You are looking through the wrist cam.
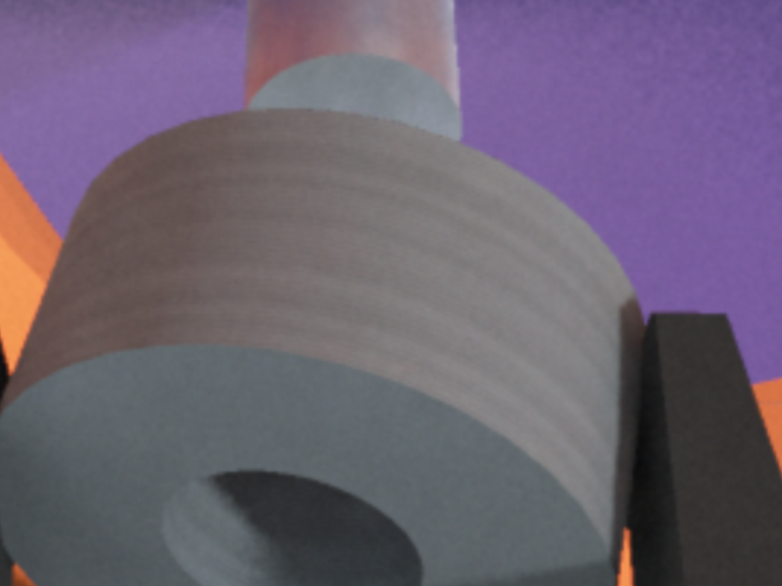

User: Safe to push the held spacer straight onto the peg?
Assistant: Not yet. Swing the held spacer's tail end 12° right, pivoting on its leading end. Move the held spacer 1.5 mm to the near side. Then slide it straight on.
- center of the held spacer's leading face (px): [351, 312]
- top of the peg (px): [352, 131]
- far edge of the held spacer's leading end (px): [354, 482]
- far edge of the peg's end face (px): [353, 205]
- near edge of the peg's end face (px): [351, 53]
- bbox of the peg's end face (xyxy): [243, 53, 461, 205]
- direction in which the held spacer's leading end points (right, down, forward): [0.21, -0.66, 0.72]
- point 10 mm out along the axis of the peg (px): [353, 244]
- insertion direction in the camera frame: [0.00, -0.67, 0.75]
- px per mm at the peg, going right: 14.8
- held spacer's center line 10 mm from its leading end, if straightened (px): [353, 444]
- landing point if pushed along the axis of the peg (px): [349, 146]
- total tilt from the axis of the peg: 12°
